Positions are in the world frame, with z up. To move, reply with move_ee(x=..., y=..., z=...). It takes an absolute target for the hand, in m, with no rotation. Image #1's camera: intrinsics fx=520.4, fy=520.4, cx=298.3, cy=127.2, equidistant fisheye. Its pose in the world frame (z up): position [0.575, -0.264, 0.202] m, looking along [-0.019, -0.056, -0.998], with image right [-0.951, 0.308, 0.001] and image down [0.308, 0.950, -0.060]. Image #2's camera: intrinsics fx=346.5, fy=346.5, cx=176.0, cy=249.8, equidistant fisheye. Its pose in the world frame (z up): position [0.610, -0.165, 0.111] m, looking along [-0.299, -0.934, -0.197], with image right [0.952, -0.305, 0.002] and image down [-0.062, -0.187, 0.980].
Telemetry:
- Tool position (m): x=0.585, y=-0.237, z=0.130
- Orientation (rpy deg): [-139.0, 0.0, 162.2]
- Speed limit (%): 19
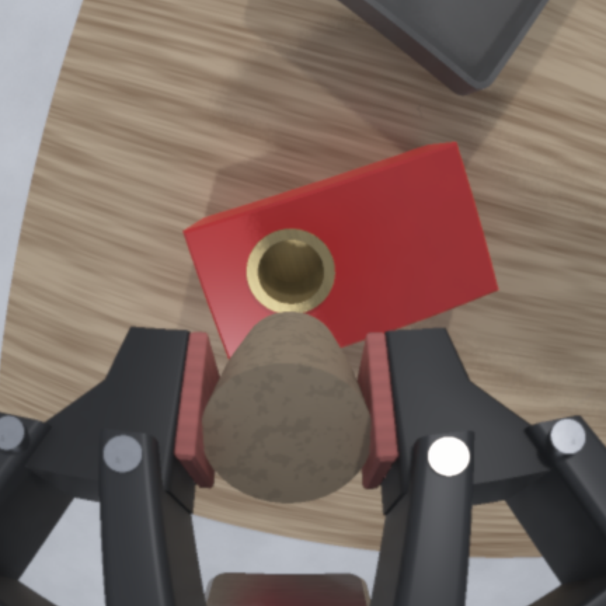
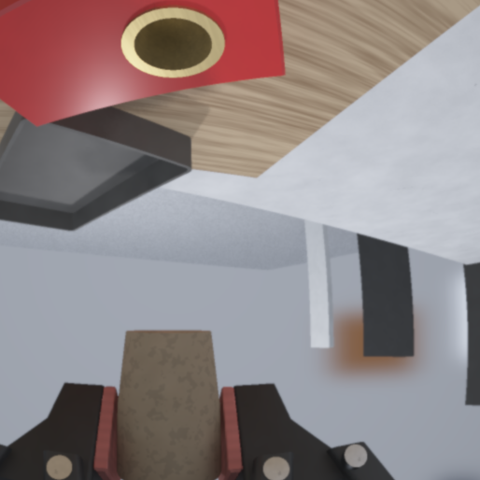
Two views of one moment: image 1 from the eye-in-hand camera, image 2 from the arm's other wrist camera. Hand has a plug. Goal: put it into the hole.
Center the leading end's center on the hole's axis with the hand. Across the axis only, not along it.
move_ee(x=0.586, y=-0.237, z=0.130)
